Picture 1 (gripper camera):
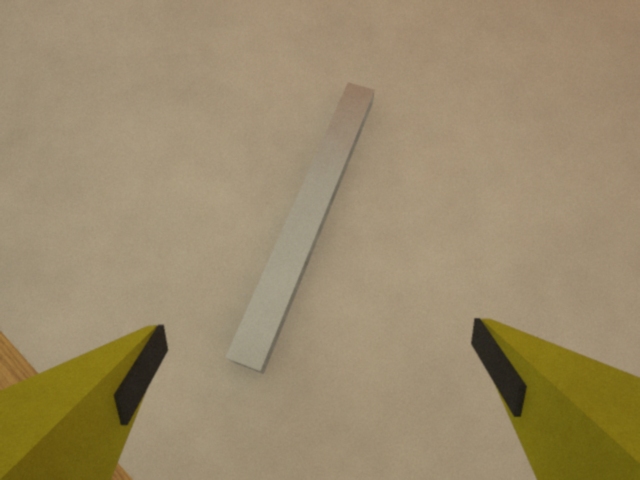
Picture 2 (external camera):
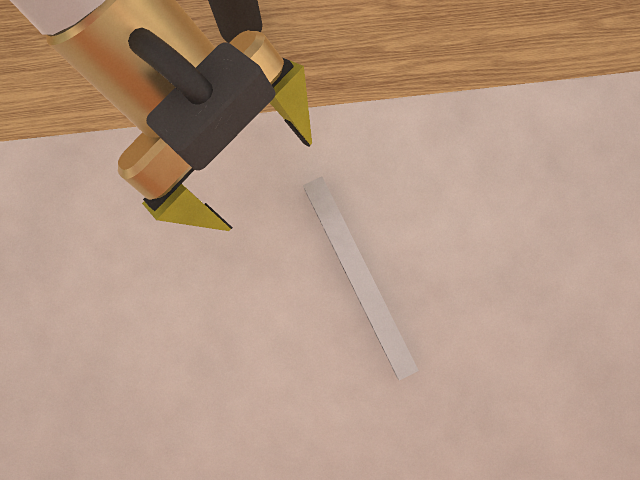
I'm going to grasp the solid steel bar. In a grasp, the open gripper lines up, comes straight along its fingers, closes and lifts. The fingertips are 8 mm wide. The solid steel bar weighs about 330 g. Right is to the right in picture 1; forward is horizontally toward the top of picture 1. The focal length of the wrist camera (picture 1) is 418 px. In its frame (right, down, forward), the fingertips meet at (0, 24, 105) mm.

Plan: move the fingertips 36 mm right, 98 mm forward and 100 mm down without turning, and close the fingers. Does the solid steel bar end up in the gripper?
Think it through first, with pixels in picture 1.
Open fingertips: (316, 196) and (452, 193)
Their height above the table: 10 mm
Way in: a finger hits the solid steel bar at (315, 204).
Answer: No.

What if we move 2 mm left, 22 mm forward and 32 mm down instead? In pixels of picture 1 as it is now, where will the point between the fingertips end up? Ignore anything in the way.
(313, 287)

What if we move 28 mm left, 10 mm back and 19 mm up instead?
(180, 367)

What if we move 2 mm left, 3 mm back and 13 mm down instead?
(312, 353)

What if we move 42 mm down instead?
(320, 358)

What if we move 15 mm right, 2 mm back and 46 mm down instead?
(362, 366)

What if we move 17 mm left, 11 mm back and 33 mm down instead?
(267, 389)

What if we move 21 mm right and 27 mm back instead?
(411, 453)

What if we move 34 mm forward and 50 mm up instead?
(318, 85)
